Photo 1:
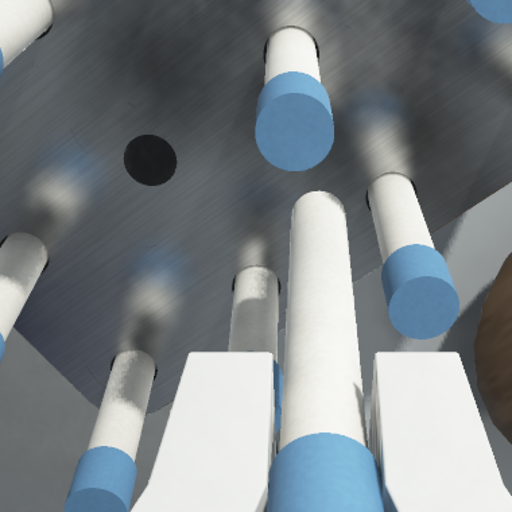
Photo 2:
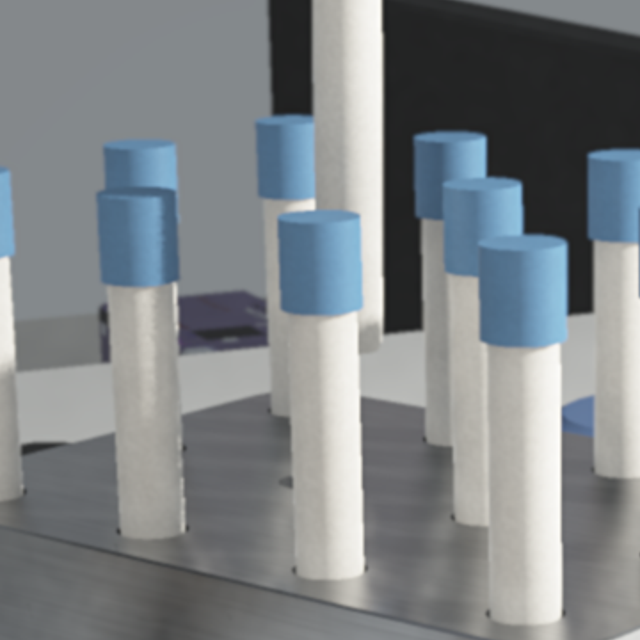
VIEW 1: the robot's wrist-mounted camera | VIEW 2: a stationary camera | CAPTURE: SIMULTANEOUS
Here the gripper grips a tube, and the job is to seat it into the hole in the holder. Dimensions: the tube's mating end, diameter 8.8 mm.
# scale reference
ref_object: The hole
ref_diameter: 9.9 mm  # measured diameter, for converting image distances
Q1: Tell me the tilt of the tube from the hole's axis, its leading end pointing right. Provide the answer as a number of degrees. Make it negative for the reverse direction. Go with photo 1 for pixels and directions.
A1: 1.8
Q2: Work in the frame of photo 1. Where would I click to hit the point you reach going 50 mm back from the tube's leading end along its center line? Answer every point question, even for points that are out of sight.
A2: (321, 366)
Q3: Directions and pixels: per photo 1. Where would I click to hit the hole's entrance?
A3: (150, 160)
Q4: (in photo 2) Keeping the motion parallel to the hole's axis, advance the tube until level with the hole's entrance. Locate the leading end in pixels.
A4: (354, 535)
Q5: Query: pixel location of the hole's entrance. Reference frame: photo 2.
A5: (312, 481)
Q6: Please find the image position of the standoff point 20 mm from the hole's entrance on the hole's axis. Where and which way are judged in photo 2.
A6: (308, 346)
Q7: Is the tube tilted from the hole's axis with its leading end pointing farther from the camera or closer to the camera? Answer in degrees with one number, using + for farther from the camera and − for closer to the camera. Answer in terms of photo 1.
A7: 1.2
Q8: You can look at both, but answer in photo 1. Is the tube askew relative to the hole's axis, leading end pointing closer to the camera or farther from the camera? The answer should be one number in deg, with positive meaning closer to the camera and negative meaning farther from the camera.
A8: -1.2
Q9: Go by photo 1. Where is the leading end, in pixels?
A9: (318, 214)
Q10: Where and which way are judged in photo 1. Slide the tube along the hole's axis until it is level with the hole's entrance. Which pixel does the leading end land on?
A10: (313, 163)
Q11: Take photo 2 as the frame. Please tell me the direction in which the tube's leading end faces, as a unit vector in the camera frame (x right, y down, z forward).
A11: [-0.01, 0.96, 0.27]
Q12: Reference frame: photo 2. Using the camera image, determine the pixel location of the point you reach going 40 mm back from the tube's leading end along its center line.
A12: (346, 43)
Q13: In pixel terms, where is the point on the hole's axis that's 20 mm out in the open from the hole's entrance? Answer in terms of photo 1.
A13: (135, 199)
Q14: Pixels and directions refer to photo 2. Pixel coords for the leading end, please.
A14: (349, 349)
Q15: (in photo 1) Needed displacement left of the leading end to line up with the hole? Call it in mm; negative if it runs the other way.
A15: 30.0
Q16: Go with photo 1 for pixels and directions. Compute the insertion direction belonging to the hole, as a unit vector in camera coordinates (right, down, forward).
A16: [-0.03, -0.51, 0.86]
